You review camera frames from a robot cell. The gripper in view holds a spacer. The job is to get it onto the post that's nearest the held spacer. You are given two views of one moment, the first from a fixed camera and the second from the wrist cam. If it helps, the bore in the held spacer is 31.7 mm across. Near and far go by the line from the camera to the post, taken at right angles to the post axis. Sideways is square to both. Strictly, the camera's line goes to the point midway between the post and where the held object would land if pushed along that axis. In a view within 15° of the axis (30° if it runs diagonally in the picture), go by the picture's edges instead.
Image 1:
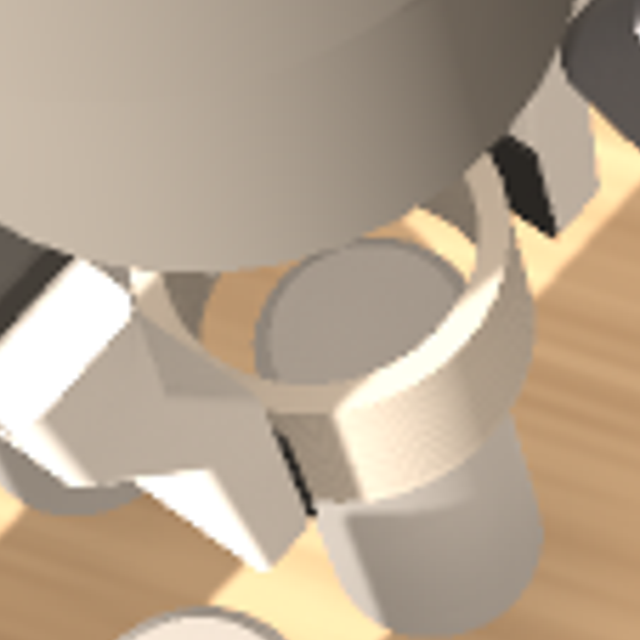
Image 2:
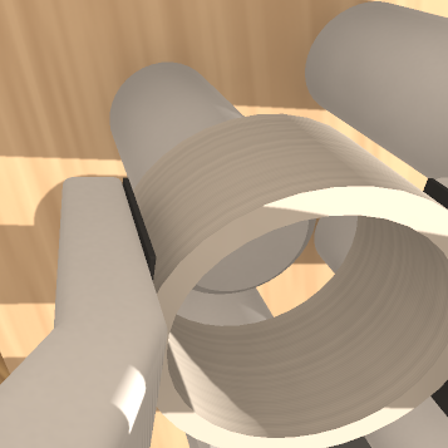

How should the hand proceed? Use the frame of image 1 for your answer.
It's lined up and straight, so guide it straight on.
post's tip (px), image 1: [366, 332]
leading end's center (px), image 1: [352, 335]
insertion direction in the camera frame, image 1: [0.04, 0.39, 0.92]
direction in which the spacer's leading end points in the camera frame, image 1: [0.04, 0.39, 0.92]
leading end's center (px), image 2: [245, 240]
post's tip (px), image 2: [238, 234]
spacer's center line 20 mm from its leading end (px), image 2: [302, 329]
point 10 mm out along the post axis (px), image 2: [262, 272]
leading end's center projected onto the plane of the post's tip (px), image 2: [244, 239]
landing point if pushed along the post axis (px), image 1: [352, 336]
